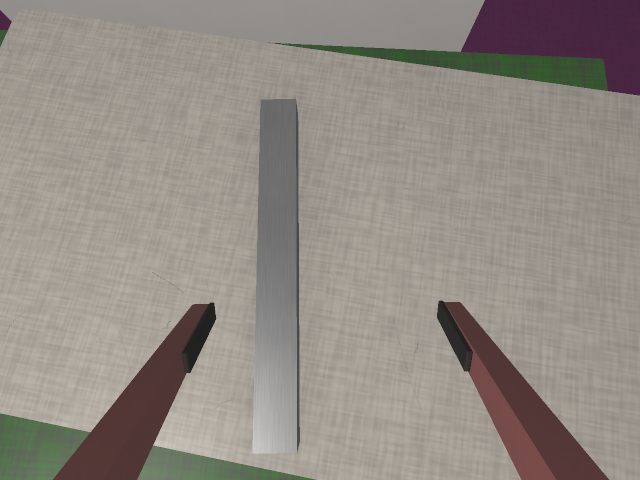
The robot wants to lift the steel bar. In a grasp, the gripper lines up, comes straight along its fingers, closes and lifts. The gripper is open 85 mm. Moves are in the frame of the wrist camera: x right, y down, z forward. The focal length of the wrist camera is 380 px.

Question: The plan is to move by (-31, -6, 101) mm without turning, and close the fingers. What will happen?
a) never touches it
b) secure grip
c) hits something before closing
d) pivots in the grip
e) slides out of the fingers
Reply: a
